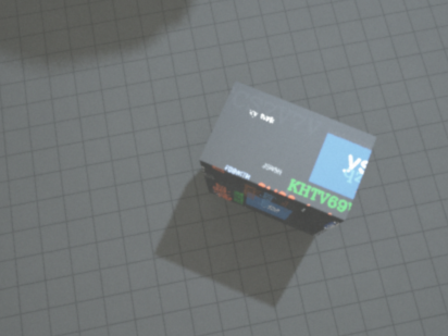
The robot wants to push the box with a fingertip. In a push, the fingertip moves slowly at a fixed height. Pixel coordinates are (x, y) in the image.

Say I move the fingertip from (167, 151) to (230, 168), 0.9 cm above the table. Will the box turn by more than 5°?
No.
